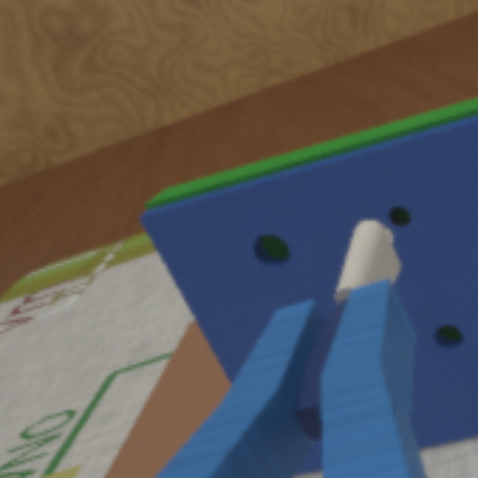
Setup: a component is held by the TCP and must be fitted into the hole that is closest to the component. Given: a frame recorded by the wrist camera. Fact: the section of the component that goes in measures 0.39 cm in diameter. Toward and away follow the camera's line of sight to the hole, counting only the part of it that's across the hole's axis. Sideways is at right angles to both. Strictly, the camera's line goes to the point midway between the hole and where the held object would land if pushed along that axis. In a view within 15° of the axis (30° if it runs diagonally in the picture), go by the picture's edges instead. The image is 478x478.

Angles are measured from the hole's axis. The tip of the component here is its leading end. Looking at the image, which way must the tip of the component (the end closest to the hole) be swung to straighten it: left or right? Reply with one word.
right
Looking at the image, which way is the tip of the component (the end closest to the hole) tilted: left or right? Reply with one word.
left
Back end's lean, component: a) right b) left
a
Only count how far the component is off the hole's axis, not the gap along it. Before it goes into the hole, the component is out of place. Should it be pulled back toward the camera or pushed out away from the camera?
Pushed out
